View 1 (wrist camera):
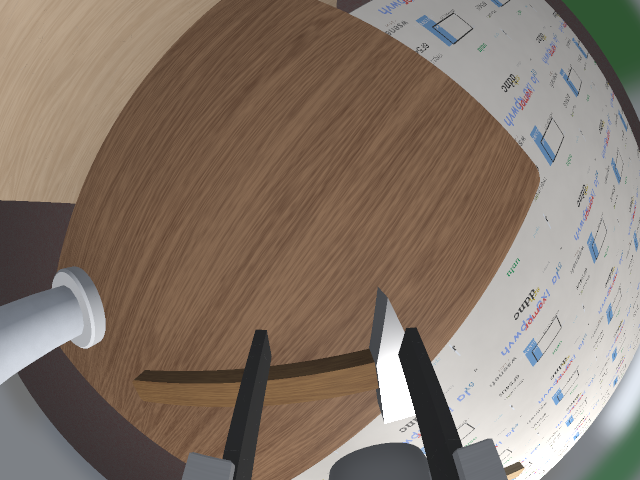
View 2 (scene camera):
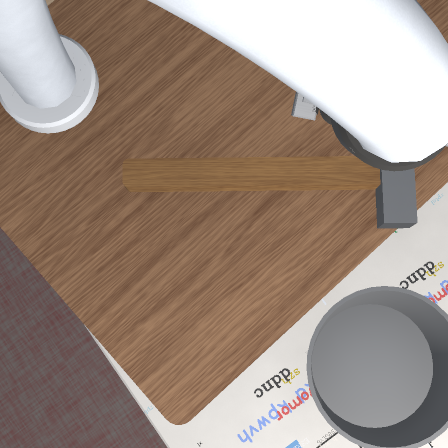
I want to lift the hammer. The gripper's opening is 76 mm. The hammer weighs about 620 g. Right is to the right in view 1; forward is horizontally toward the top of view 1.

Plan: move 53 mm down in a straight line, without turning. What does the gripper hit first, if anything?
The hammer
